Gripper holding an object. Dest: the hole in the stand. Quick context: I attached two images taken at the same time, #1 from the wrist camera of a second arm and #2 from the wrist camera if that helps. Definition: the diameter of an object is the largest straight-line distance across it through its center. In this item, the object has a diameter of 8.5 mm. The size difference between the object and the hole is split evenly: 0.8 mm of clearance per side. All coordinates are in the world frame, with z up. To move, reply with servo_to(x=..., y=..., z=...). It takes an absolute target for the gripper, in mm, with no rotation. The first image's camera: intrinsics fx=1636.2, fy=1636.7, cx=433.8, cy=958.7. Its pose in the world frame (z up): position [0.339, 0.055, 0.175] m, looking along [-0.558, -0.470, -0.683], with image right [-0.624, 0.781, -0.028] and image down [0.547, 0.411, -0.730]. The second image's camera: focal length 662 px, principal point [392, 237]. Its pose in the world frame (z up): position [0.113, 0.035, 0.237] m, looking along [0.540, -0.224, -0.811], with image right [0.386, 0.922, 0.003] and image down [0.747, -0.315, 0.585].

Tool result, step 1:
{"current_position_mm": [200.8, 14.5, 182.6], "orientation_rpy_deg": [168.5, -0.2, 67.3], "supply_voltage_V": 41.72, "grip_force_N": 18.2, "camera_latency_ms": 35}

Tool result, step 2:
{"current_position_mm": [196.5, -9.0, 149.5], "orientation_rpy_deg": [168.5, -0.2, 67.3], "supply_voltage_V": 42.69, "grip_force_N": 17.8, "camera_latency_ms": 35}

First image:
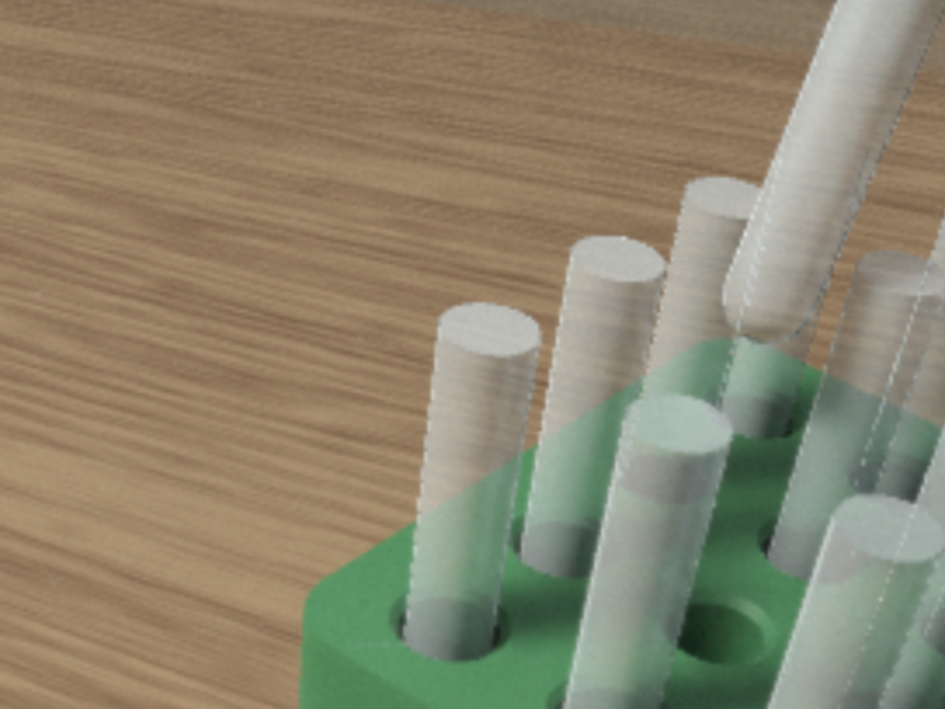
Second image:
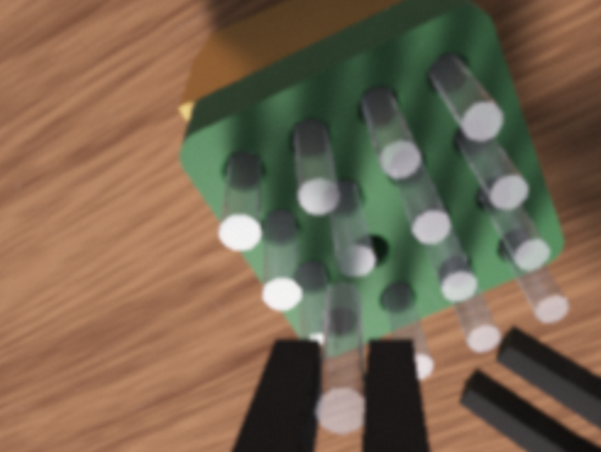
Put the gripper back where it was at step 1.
servo_to(x=200.8, y=14.5, z=182.6)

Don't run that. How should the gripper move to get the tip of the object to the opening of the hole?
servo_to(x=204.3, y=-5.2, z=124.5)
